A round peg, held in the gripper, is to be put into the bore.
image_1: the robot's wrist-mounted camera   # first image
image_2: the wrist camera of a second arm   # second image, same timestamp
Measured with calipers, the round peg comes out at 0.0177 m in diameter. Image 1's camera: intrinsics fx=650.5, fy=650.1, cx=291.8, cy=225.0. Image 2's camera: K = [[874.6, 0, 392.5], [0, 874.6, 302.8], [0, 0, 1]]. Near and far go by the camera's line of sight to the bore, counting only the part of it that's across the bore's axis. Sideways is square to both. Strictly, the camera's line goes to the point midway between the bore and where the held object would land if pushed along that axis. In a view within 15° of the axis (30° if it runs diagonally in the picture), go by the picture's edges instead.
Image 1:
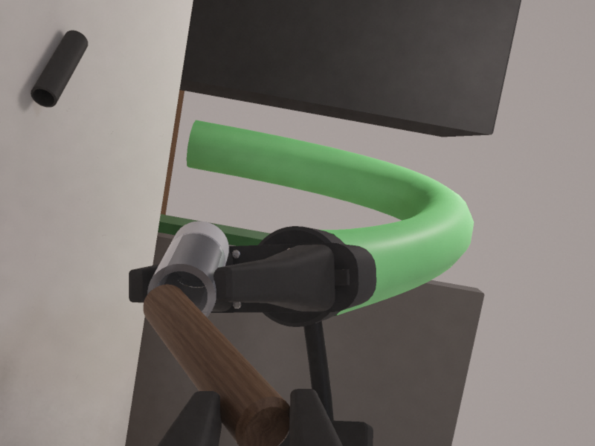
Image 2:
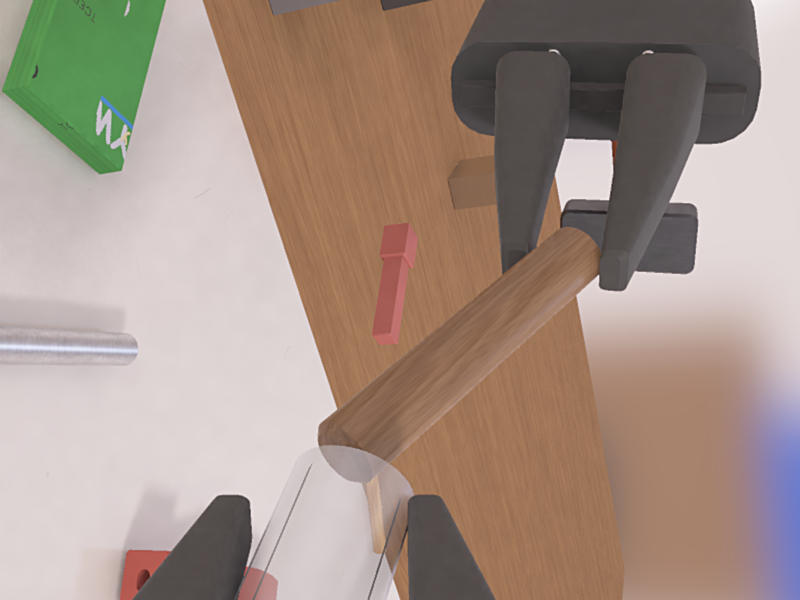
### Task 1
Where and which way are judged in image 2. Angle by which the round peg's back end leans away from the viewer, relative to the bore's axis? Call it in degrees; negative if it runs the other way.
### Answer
-10
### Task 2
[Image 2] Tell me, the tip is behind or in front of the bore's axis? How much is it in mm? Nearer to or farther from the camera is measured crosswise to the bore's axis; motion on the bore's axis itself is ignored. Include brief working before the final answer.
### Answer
Image 2: tip at [338, 457], bore at [353, 488]
Image 1: tip at [163, 303], bore at [181, 295]
Let g be the gap along the axis, d the offset away from image 2's camera, and s the offset to the right in image 2
s ≈ -5.7 mm
In image 2 it looks 5.3 mm out along the axis: 0.82 g - 0.57 d - 0.01 s = 5.3
In image 1 it looks -5.7 mm across the axis (right is positive): -0.71 d + 0.7 s = -5.7
Solving: g = 8.1 mm, d = 2.4 mm
=> Behind, 2.4 mm
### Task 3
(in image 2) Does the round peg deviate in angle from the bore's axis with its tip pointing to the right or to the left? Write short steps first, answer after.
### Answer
Tip at [338, 457]
50 mm back along its center line: [473, 341]
If it were straight, that would be at [394, 317]
The difference has a component of 81.4 px to the right
At about 3.75 px/mm, that's 81.4 / 3.75 = 21.7 mm
Its back end leans asin(21.7 / 50) = 26° that way, so its tip points to the left
=> Left
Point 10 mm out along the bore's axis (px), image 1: [177, 305]
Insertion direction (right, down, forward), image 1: [0.00, -0.30, 0.95]
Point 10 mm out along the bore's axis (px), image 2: [365, 454]
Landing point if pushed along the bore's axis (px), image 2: [327, 485]
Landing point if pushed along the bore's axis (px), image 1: [166, 295]
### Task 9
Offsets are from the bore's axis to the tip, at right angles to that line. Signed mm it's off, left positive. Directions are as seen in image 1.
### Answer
5.6 mm
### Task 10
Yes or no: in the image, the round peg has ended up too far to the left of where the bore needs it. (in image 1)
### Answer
Yes
